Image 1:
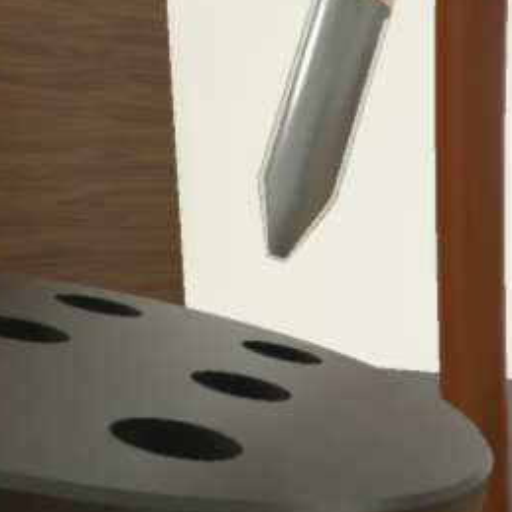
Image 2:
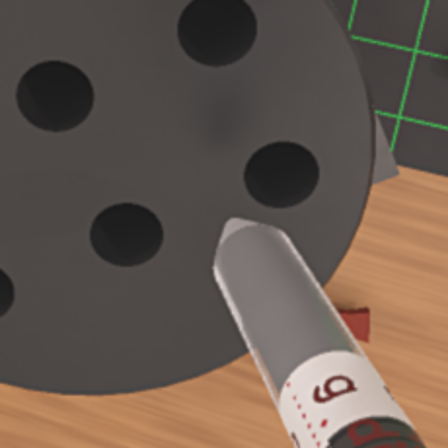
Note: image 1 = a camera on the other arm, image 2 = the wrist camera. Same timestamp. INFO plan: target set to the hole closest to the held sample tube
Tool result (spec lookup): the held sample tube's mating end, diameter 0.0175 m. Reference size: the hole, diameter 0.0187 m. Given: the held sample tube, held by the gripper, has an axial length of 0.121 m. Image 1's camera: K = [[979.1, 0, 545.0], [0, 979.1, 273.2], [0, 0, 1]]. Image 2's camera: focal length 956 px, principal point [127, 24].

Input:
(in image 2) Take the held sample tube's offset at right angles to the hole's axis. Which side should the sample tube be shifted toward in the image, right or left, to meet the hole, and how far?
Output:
Right, 13.6 mm

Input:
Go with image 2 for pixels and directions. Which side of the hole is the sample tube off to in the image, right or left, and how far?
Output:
Left, 13.6 mm

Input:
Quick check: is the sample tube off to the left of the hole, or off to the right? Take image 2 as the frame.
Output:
It's off to the left.

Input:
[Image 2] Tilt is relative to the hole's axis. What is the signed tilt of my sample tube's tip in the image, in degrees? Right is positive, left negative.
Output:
-10°

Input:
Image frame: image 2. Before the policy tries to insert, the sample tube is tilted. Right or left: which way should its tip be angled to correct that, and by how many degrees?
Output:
Right, 10 degrees
